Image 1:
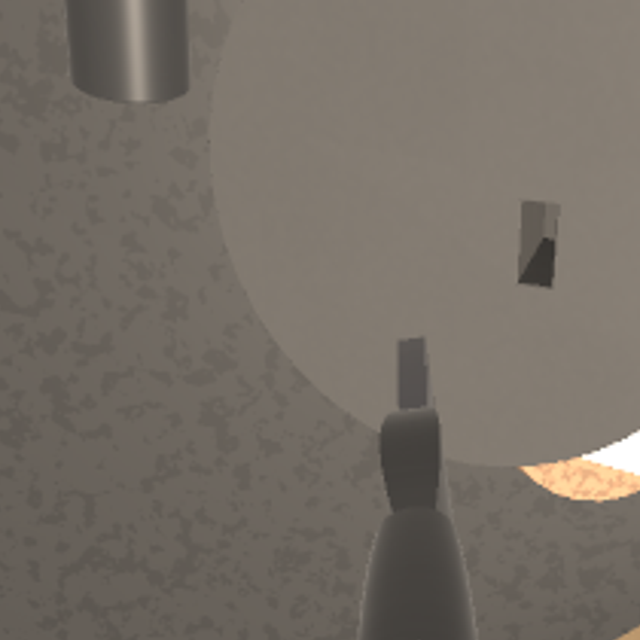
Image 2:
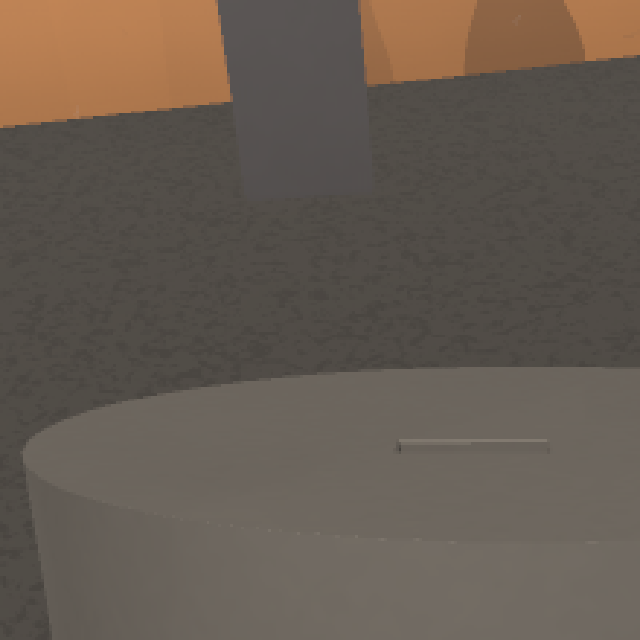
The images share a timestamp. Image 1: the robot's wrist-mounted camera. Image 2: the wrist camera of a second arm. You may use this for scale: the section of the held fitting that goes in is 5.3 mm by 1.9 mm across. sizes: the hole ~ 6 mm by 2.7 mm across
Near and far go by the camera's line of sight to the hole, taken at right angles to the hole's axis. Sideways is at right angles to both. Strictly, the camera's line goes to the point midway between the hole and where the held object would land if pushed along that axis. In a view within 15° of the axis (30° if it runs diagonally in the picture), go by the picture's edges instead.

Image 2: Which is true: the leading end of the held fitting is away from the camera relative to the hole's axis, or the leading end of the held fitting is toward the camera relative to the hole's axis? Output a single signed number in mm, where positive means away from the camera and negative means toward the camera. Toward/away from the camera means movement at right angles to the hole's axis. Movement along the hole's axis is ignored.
+7.0

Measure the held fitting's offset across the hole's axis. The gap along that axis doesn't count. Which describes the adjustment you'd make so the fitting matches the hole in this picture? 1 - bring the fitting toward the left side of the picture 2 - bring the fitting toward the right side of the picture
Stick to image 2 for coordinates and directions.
2

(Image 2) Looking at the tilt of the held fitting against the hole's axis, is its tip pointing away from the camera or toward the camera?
Away

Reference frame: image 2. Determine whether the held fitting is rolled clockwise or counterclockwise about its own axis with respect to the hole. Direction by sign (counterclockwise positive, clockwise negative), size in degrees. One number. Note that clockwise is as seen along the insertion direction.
+8.5
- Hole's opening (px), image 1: [536, 245]
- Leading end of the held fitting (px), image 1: [416, 371]
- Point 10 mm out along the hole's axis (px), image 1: [506, 297]
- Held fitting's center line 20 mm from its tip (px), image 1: [420, 517]
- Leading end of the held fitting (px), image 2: [309, 189]
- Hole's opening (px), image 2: [473, 445]
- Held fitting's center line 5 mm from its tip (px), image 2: [293, 52]
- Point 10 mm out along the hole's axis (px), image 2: [467, 167]
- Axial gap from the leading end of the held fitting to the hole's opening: 9.2 mm
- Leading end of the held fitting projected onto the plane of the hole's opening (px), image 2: [324, 420]
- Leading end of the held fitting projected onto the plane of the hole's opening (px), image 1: [448, 321]
